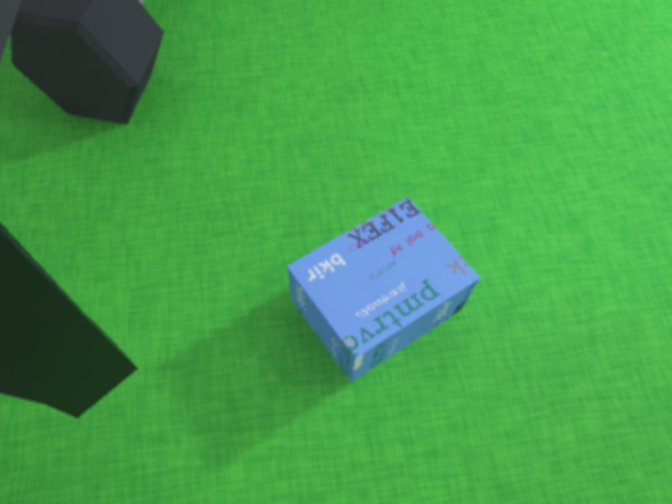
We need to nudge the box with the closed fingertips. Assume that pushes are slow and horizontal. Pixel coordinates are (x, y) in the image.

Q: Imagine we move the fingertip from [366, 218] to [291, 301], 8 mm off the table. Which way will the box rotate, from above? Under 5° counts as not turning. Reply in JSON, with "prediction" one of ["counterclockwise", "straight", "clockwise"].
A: {"prediction": "counterclockwise"}
